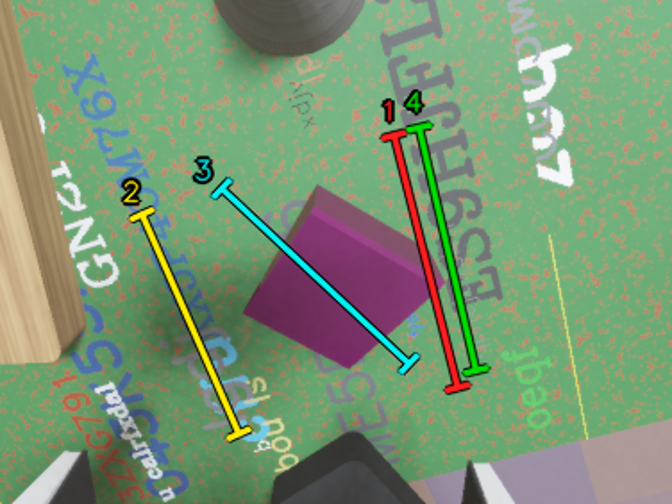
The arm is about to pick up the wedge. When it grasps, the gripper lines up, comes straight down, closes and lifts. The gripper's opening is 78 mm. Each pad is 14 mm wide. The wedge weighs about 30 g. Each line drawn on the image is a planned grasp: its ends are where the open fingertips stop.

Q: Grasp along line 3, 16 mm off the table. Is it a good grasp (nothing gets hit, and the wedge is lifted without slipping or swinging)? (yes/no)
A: yes
